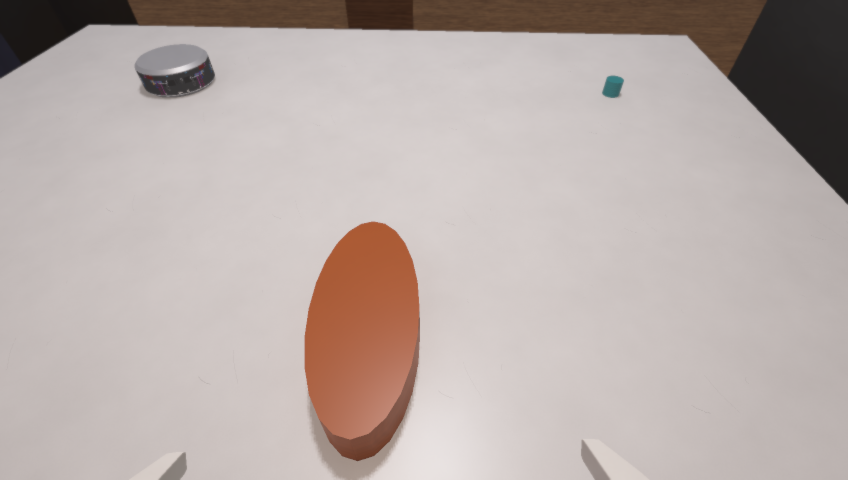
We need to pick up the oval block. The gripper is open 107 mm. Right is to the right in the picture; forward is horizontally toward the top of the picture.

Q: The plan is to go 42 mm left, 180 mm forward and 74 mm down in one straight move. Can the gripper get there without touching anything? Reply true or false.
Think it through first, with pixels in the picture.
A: Path of the gripper's tip: (385, 453) to (348, 211)
Height above the table: 133 mm to 59 mm
Nothing is in the way.
Answer: true
